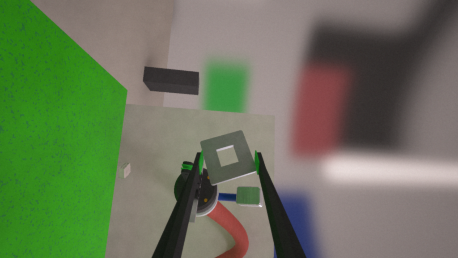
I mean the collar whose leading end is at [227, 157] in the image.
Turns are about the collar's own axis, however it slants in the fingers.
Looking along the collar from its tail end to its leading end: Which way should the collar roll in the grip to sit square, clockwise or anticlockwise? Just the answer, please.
clockwise
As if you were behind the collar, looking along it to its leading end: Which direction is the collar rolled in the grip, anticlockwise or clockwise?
anticlockwise
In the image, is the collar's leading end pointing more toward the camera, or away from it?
away
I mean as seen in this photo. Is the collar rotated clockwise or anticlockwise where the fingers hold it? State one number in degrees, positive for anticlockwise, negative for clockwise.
17
